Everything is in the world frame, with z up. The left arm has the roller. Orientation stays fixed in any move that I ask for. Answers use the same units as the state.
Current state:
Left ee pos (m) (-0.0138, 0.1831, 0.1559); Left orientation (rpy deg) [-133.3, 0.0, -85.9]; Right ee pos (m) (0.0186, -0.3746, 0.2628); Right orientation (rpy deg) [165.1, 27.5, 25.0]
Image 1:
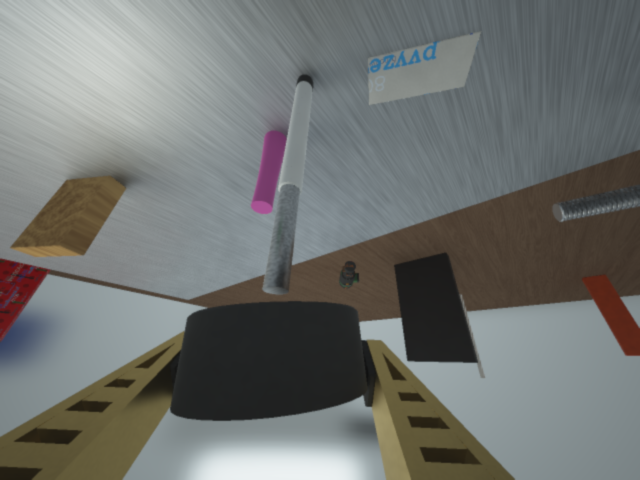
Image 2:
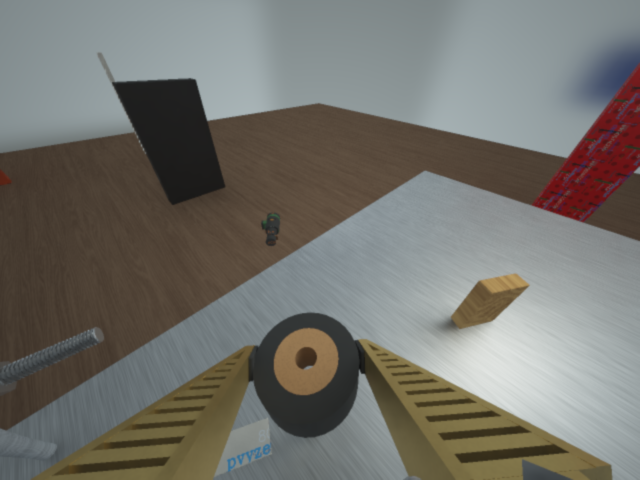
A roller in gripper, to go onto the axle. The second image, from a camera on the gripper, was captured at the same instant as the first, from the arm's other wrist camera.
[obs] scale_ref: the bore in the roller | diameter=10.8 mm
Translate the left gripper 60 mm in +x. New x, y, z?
(0.0462, 0.1831, 0.1559)
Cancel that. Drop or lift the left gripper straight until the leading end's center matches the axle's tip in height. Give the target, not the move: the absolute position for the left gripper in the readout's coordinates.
(-0.0138, 0.1831, 0.1479)
